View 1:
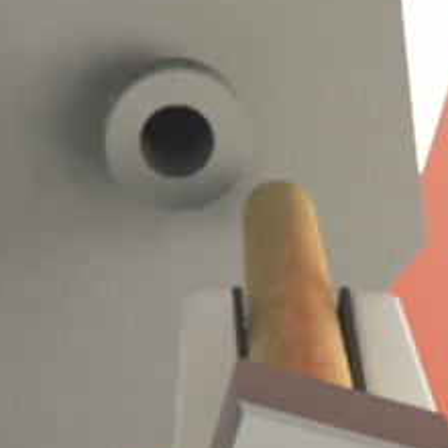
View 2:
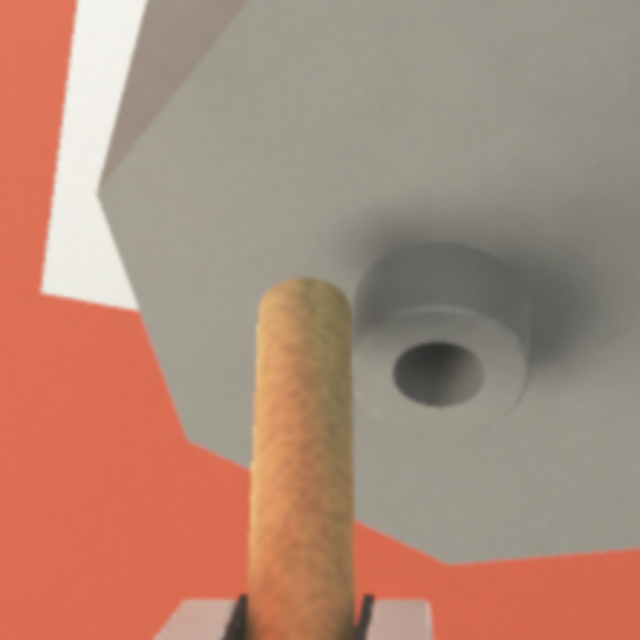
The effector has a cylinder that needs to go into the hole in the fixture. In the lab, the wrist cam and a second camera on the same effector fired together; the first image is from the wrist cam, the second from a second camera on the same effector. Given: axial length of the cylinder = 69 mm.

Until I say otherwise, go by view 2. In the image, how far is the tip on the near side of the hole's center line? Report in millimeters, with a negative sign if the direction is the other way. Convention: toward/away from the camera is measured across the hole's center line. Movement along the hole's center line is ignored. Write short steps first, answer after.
Tip at (305, 312), hole at (438, 375)
Gap along the axis ≈ 0.5 mm
Pushed straight in, it lands at (306, 308)
Its miss has a component of 55.6 px to the near side
Scale that way ≈ 7.99 px/mm
Offset = 55.6 / 7.99 = 7.0 mm
=> 7.0
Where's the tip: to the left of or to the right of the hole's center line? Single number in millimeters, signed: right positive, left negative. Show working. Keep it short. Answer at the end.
Tip at (305, 312), hole at (438, 375)
Gap along the axis ≈ 0.5 mm
Pushed straight in, it lands at (306, 308)
Its miss has a component of 137.9 px left
Scale that way ≈ 11.2 px/mm
Offset = 137.9 / 11.2 = 12.3 mm
=> -12.3
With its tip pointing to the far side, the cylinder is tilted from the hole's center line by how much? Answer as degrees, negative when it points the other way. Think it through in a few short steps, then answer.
Tip at (305, 312)
30 mm back along its center line: (302, 570)
If it were straight, that would be at (272, 581)
The difference has a component of 11.9 px to the near side
At about 8.3 px/mm, that's 11.9 / 8.3 = 1.4 mm
Its tail end leans asin(1.4 / 30) = 3° that way, so its tip points to the far side
=> 3
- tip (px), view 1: (278, 214)
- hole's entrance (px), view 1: (176, 141)
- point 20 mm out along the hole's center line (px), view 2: (431, 545)
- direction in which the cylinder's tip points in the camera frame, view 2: [-0.08, -0.64, 0.76]
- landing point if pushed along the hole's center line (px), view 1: (277, 213)
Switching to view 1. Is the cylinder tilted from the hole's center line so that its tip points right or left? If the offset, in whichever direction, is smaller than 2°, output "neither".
right
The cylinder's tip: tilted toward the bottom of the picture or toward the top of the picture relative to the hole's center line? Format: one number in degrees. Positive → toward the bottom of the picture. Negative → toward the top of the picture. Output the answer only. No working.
-2
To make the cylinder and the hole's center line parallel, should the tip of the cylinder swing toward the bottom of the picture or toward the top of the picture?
down
